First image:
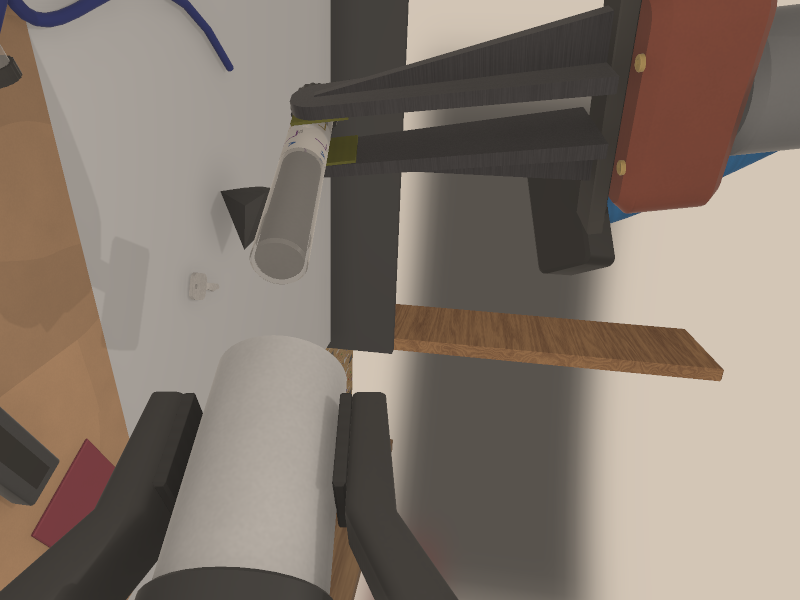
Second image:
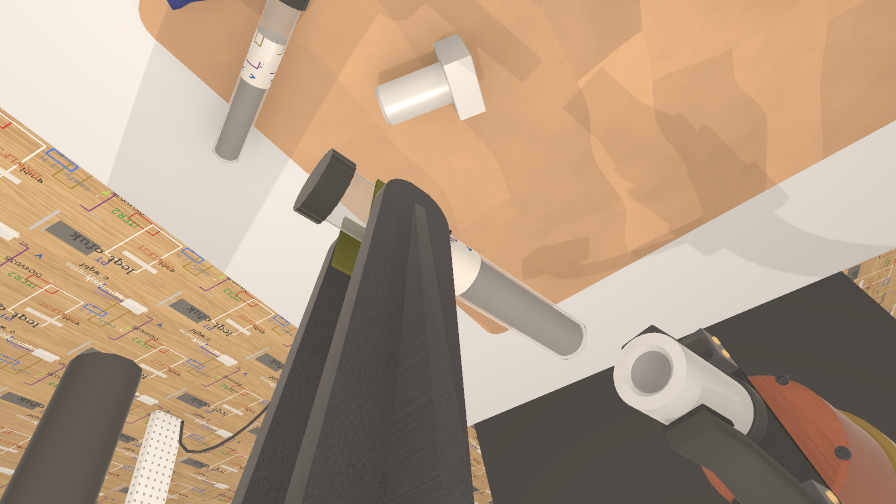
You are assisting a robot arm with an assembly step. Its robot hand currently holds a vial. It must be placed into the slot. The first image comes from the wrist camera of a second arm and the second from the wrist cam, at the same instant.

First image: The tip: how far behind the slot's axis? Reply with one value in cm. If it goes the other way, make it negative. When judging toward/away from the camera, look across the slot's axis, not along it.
-0.62

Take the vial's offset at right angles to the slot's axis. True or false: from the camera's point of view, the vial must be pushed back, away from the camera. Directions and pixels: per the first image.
True

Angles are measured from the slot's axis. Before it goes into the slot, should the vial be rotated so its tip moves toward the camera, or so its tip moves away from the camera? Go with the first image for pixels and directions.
It should be rotated so its tip moves away from the camera.

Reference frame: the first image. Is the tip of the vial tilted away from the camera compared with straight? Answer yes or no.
no

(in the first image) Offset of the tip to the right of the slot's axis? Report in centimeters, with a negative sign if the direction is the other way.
-0.64

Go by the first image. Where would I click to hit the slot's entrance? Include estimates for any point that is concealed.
[282, 378]

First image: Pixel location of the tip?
[278, 264]

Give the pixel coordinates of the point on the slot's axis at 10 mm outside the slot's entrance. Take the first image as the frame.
[289, 344]

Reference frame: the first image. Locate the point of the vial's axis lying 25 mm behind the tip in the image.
[291, 209]

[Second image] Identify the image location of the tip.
[571, 340]

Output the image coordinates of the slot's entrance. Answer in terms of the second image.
[647, 369]

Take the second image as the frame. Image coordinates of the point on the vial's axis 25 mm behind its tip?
[519, 308]

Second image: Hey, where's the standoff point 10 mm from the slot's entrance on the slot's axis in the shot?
[630, 359]

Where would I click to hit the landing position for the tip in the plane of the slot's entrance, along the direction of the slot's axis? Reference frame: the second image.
[625, 371]

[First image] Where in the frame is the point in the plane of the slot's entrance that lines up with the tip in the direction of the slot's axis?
[256, 355]

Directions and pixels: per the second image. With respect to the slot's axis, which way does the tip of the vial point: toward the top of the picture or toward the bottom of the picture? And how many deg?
down, 1.6°

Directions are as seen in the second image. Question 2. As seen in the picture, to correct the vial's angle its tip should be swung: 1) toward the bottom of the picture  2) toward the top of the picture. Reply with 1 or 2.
2
